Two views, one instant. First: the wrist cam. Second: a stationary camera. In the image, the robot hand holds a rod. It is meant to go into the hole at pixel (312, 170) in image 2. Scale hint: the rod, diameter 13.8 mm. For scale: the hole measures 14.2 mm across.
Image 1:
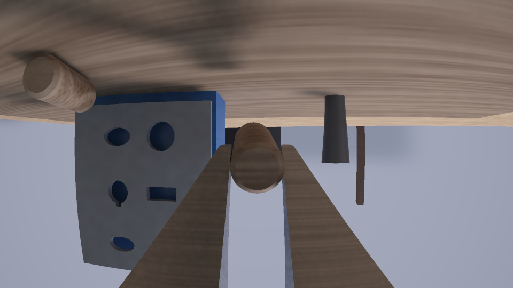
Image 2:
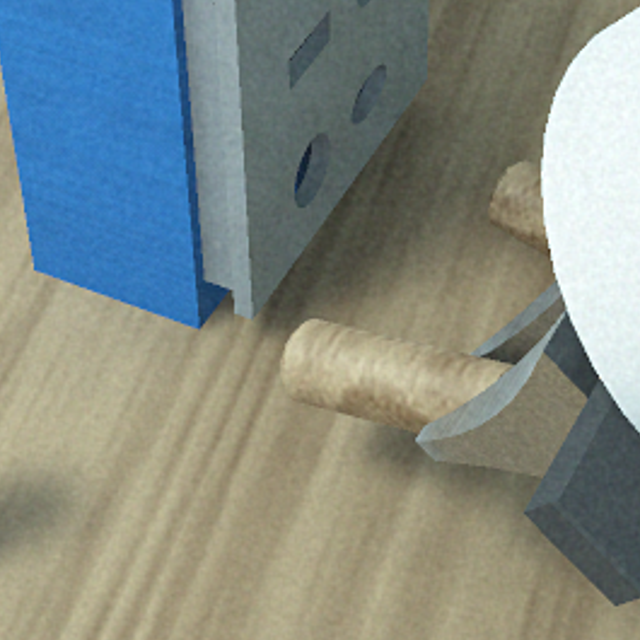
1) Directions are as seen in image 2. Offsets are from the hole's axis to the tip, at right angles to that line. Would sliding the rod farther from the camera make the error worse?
No
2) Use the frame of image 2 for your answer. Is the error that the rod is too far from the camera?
No
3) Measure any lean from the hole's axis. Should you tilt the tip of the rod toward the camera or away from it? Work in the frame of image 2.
toward
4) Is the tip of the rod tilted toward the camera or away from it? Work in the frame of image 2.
away
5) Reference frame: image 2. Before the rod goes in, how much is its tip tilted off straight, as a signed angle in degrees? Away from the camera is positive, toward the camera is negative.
+11°
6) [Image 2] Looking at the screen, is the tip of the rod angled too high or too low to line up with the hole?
Too low
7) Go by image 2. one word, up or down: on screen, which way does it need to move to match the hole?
up
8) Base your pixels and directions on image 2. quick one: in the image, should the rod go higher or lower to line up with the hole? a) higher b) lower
a
